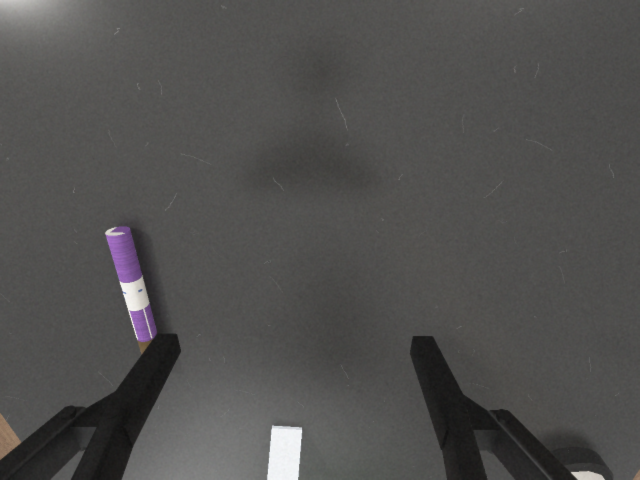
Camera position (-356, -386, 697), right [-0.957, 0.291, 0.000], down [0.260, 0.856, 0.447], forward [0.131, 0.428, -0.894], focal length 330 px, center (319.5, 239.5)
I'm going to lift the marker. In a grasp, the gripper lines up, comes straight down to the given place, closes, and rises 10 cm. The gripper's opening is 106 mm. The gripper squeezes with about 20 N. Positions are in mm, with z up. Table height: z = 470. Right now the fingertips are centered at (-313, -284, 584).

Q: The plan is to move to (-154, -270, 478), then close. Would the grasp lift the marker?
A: Yes

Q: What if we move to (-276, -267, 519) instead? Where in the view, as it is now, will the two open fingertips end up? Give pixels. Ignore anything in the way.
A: (178, 302) and (336, 304)

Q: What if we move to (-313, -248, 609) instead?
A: (195, 444) and (440, 446)

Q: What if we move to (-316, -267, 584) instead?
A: (202, 366) and (424, 368)

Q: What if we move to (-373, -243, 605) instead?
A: (331, 416) and (578, 418)
